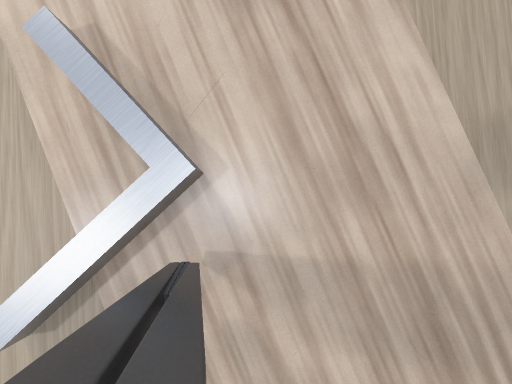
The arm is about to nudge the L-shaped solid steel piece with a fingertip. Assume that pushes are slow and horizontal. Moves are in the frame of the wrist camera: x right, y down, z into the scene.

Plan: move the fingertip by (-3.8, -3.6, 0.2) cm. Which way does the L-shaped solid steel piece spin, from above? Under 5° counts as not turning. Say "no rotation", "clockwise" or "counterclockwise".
no rotation

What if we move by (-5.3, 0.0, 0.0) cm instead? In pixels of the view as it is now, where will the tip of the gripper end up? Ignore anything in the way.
(70, 267)

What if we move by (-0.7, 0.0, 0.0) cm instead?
(171, 267)

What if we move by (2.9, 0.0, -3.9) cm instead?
(245, 298)

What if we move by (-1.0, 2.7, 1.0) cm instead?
(170, 316)

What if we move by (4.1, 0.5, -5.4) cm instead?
(288, 337)

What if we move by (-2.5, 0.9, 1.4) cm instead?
(143, 278)
